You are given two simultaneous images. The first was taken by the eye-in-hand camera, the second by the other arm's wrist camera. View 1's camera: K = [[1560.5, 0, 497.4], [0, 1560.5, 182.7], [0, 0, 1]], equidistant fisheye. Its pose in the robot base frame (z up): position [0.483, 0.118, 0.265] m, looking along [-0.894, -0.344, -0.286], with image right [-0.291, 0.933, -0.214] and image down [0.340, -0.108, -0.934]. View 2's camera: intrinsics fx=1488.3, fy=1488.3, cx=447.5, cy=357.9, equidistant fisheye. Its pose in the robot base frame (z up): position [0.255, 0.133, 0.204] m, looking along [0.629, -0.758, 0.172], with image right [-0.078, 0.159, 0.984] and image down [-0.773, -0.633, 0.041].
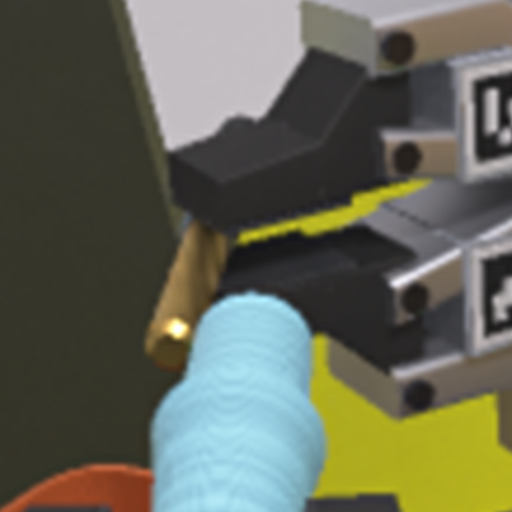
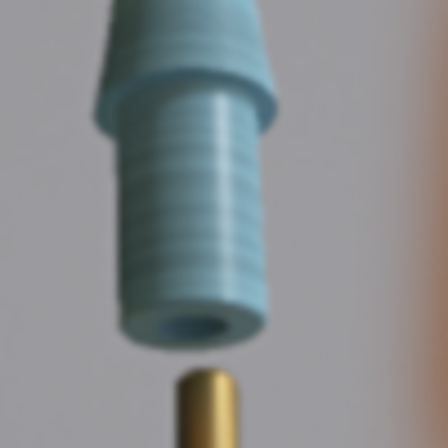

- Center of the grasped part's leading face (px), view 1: [253, 347]
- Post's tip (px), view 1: [170, 350]
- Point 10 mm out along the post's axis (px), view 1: [158, 388]
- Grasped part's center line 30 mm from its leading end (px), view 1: [232, 488]
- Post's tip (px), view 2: [206, 373]
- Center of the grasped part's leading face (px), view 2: [193, 328]
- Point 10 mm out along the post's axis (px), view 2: [206, 276]
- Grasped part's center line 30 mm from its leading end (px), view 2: [183, 39]
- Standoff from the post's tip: 1 mm
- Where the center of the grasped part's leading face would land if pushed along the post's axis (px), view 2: [193, 339]
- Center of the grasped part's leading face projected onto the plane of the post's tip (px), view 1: [254, 343]
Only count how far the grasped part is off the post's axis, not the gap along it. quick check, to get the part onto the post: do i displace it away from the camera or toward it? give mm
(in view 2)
away from the camera, 10 mm
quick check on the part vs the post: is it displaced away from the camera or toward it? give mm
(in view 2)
toward the camera, 10 mm
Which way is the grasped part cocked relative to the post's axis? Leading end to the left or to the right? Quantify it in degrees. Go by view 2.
Right, 3 degrees
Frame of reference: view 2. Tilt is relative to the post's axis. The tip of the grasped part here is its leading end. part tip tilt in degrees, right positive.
3
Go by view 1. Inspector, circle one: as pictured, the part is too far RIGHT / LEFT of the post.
Right
